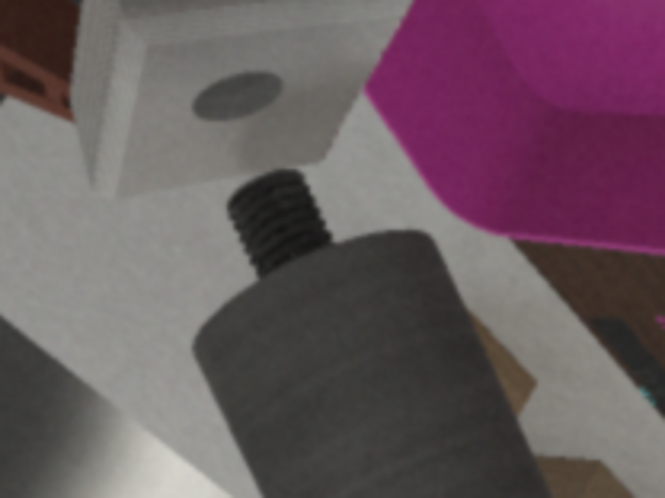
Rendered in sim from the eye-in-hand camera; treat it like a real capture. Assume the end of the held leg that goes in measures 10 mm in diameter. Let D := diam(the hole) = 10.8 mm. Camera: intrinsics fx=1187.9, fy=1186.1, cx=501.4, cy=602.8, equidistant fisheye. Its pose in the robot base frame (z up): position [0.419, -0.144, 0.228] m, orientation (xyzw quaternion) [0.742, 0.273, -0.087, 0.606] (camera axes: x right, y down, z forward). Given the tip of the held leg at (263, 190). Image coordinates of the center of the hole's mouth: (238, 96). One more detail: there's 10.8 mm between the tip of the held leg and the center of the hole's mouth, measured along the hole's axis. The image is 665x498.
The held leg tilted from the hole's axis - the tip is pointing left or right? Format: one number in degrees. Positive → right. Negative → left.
-7

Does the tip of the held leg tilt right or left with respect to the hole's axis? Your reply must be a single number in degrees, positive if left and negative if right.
7

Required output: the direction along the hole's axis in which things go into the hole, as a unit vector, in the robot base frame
[-0.74, 0.00, -0.67]

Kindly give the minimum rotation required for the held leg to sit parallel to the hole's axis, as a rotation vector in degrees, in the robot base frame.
[1, -7, -1]

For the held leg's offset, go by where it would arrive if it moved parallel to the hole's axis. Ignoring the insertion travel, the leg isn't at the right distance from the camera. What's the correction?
Bring it closer to the camera.

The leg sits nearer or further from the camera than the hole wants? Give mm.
Further, 4.0 mm.

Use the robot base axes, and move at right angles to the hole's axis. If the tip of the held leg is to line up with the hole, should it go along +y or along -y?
+y
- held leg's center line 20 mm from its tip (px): (333, 339)
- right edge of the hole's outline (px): (283, 83)
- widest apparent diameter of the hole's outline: 94 px
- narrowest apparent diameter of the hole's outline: 43 px
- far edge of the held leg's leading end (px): (268, 205)
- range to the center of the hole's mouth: 14.1 cm
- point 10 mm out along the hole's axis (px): (260, 170)
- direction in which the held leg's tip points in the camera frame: [-0.43, -0.90, 0.01]
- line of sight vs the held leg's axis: 66°
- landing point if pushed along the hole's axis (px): (240, 112)
